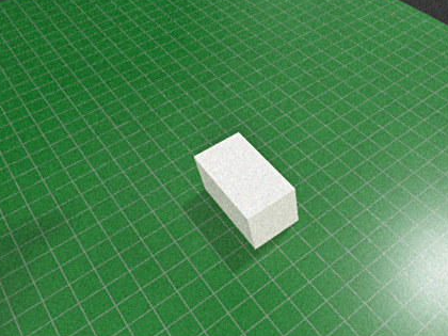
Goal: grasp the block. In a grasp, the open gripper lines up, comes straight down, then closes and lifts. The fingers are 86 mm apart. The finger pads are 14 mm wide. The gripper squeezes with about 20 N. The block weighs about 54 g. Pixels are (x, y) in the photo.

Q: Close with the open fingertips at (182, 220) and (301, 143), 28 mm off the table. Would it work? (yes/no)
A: yes
